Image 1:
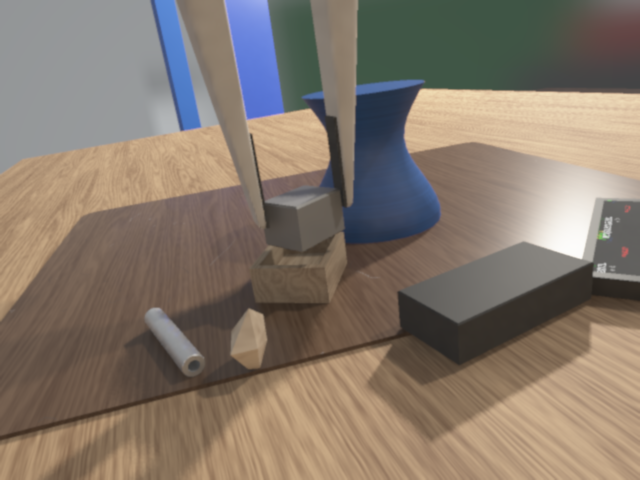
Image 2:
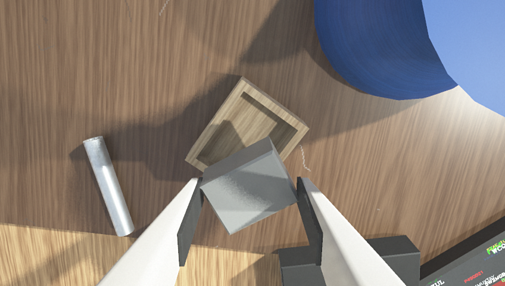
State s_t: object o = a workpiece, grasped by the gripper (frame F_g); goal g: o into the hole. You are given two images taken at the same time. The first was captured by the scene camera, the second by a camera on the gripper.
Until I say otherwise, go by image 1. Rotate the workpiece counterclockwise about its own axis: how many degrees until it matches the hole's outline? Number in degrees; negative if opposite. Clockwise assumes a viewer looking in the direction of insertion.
+26
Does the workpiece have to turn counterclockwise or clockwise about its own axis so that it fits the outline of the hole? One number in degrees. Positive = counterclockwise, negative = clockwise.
+26
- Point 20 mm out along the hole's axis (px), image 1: (293, 211)
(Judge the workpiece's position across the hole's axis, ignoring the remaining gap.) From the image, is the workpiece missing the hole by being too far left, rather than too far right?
No
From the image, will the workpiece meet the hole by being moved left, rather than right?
Yes
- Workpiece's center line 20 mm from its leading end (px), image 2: (250, 193)
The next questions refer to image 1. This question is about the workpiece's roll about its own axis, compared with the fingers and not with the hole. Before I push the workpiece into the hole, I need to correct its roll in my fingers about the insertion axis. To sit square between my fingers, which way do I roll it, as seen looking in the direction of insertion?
Clockwise
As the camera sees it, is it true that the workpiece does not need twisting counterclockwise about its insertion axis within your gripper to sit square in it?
Yes
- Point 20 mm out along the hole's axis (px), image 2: (246, 158)
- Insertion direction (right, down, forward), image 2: [-0.02, -0.27, 0.96]
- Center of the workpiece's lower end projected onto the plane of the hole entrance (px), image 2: (248, 166)
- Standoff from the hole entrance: 9.0 mm
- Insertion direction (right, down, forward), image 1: [0.13, 0.93, 0.36]
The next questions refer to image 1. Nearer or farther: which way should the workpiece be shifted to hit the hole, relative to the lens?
Farther
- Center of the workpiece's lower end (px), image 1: (306, 238)
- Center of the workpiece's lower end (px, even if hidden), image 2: (249, 173)
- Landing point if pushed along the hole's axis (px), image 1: (308, 255)
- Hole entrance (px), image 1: (299, 249)
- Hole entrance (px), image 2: (246, 144)
